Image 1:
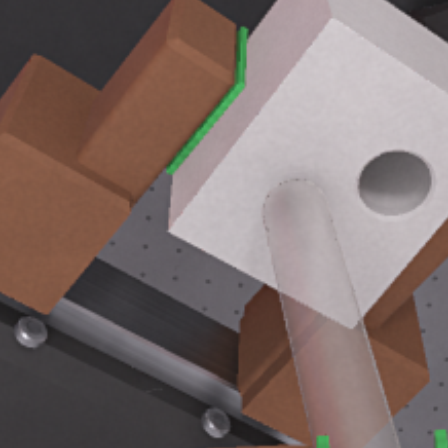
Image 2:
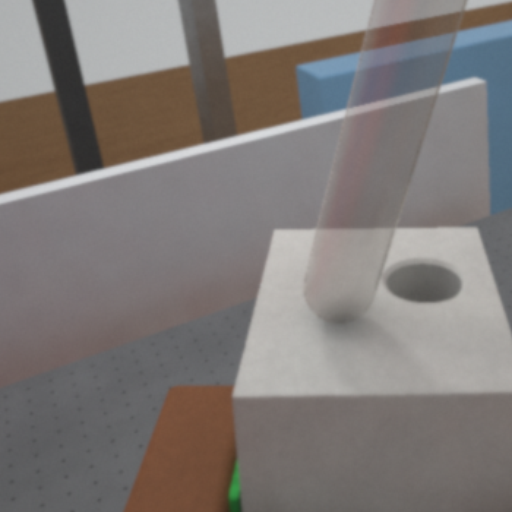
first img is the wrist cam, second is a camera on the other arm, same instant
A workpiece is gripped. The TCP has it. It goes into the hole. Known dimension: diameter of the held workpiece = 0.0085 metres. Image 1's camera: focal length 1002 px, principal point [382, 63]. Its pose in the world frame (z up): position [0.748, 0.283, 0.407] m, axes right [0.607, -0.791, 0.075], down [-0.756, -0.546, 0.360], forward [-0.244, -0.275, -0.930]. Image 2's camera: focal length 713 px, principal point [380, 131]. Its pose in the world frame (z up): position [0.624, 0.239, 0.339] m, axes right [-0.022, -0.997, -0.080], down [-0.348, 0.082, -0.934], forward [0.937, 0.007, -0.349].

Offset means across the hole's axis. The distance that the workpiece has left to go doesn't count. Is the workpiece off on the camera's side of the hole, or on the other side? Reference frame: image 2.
the camera's side
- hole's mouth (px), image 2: [424, 279]
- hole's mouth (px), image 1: [395, 185]
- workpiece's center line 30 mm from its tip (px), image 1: [339, 382]
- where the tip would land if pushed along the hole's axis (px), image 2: [332, 315]
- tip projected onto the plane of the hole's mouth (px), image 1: [289, 187]
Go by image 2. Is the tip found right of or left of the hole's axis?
left
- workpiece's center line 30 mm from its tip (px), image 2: [395, 89]
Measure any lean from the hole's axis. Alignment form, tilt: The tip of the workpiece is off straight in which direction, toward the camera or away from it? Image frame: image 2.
The tip is off straight by 7° away from the camera.
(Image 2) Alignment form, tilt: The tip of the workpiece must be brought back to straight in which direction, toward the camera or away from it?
The tip must be brought back 7° toward the camera.
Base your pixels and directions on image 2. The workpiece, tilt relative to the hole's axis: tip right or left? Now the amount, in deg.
left, 14°
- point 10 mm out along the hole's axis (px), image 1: [408, 226]
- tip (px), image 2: [332, 312]
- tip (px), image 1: [289, 189]
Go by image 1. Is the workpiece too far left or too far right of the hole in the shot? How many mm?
Left, 14 mm
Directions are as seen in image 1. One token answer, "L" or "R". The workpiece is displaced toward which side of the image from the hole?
L
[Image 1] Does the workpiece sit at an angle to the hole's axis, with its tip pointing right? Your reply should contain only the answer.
no
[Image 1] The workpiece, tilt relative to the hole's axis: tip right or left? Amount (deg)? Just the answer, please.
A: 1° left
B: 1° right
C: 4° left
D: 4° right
C
